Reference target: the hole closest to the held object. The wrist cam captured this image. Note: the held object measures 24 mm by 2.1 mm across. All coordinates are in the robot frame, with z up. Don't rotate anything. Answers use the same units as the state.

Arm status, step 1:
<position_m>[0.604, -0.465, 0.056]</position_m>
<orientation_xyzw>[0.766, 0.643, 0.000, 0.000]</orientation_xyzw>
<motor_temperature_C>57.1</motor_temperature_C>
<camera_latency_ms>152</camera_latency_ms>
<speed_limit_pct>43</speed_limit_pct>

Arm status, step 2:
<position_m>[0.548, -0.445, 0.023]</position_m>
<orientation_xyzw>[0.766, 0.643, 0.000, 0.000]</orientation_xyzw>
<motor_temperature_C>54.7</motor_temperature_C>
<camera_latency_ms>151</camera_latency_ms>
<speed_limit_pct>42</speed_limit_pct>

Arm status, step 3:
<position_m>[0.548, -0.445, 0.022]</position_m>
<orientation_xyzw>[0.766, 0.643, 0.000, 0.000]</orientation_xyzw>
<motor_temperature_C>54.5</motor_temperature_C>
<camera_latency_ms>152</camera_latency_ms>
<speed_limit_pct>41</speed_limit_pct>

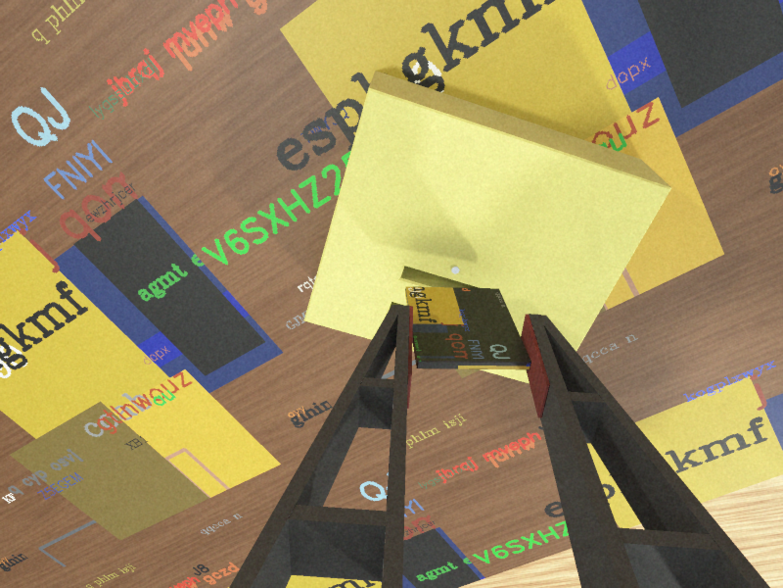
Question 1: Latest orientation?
[0.766, 0.643, 0.000, 0.000]
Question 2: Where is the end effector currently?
[0.548, -0.445, 0.022]
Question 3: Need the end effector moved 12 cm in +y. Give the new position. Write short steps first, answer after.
Now at [0.548, -0.445, 0.022]
Move by [0.000, 0.120, 0.000]
x: 0.548 + 0.000 = 0.548
y: -0.445 + 0.120 = -0.325
z: 0.022 + 0.000 = 0.022
Answer: [0.548, -0.325, 0.022]
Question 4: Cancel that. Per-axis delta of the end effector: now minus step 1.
[-0.056, 0.020, -0.034]
